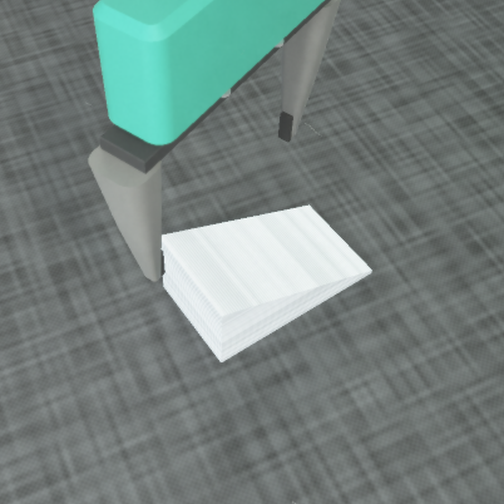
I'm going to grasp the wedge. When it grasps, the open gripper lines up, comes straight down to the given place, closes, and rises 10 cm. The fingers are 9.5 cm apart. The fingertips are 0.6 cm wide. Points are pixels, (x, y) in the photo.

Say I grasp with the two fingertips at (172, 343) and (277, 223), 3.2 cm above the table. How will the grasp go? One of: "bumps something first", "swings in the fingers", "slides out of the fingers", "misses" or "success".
slides out of the fingers
